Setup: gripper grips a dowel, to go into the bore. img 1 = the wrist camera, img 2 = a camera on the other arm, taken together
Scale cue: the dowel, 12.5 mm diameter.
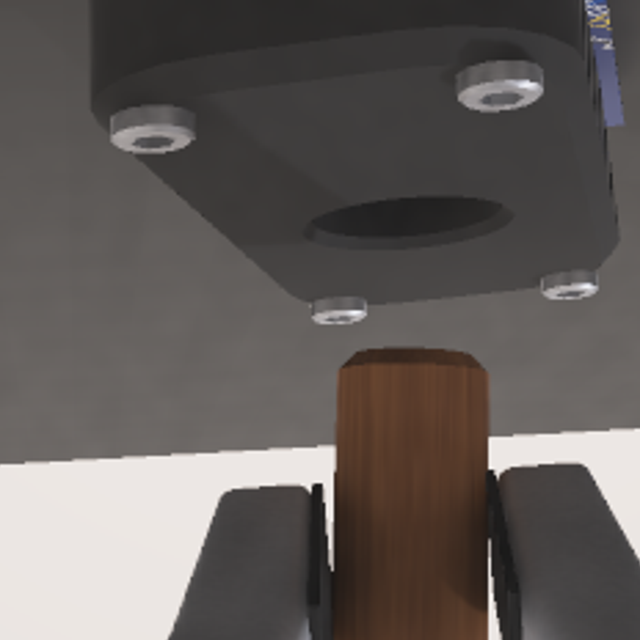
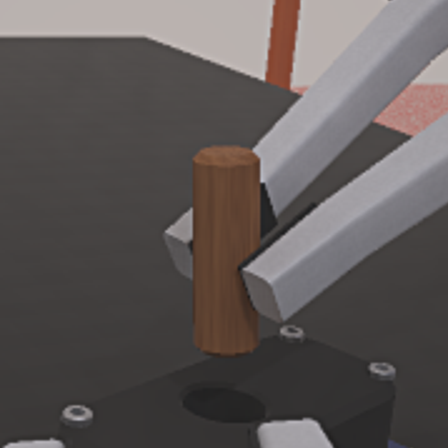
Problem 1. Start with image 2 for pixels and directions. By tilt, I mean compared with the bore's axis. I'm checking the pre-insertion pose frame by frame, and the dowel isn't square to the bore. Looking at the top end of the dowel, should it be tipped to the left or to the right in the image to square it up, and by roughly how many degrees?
To the right, about 6°
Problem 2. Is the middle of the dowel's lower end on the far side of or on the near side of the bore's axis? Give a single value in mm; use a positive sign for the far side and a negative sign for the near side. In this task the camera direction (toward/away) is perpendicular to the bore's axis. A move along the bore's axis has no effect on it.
-0.2
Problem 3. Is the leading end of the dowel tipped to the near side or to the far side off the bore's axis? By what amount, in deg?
2 degrees to the near side
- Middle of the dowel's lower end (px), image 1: (413, 355)
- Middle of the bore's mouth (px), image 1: (407, 224)
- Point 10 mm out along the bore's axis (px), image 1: (418, 342)
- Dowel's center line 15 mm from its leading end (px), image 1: (410, 542)
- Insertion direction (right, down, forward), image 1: [-0.07, -0.93, 0.35]
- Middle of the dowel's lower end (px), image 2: (226, 349)
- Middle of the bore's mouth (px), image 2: (225, 401)
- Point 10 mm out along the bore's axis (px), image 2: (230, 353)
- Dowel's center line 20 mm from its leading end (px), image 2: (226, 247)
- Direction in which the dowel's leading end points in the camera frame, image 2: [0.02, 0.98, 0.18]
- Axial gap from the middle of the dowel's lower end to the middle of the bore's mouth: 10.9 mm
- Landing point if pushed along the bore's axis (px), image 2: (220, 401)
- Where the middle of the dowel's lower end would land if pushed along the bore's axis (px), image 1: (402, 227)
